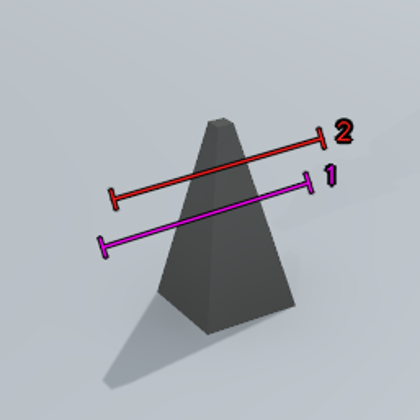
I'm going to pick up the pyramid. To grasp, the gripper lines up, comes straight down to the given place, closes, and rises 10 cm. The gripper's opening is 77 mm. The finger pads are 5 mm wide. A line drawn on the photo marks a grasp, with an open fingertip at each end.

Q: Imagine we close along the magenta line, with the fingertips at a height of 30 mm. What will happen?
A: It's held firmly, and lifts cleanly.
